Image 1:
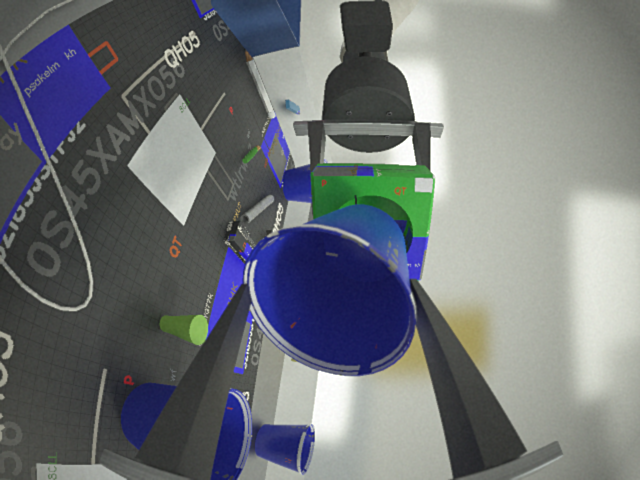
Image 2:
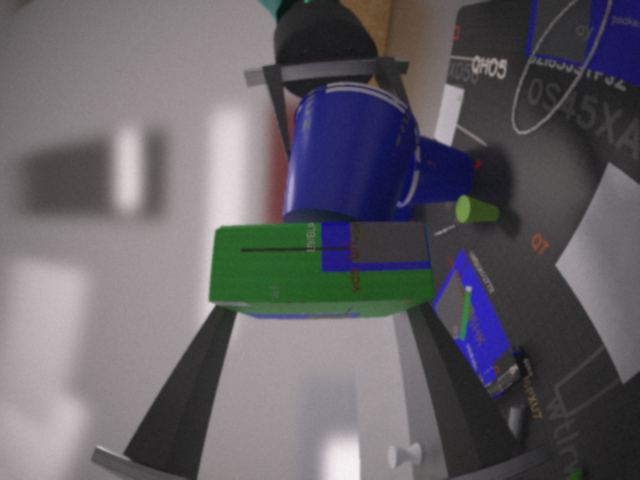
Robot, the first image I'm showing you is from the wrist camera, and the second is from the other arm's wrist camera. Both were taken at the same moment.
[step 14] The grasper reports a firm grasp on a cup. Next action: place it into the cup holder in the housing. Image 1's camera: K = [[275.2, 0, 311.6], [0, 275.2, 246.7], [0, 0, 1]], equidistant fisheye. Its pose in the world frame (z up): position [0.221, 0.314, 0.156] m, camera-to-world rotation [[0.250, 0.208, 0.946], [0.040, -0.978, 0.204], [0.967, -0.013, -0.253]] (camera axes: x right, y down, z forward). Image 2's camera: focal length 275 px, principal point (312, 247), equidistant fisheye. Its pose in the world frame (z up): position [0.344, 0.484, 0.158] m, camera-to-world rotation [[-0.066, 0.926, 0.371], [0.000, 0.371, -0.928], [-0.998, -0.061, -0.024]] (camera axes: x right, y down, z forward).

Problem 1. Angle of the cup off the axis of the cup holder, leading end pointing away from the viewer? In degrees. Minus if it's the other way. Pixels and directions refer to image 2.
2.0

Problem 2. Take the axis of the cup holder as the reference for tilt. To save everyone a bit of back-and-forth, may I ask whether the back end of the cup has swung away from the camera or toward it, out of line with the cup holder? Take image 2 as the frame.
Toward

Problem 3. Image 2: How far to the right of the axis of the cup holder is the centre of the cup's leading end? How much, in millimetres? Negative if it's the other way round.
6

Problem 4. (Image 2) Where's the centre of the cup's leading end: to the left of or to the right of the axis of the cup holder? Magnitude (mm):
6 mm right

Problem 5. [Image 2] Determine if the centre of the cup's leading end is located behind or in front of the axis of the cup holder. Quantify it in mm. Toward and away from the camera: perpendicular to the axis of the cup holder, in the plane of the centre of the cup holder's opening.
1 mm behind

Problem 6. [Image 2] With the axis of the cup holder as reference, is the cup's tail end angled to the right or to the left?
right

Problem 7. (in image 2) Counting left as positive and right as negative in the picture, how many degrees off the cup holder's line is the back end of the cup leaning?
-14.5°
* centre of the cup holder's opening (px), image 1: (371, 236)
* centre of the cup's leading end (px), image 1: (362, 245)
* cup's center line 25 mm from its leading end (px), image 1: (351, 265)
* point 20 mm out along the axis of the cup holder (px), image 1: (371, 251)
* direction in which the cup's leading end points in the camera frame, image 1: [0.40, -0.42, 0.81]
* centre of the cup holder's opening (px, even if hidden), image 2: (322, 255)
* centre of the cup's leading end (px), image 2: (332, 232)
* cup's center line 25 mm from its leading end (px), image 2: (342, 190)
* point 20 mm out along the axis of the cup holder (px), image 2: (321, 219)
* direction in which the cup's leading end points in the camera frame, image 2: [-0.24, 0.93, -0.27]
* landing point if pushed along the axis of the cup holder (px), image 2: (333, 256)
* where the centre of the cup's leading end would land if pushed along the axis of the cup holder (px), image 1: (362, 236)
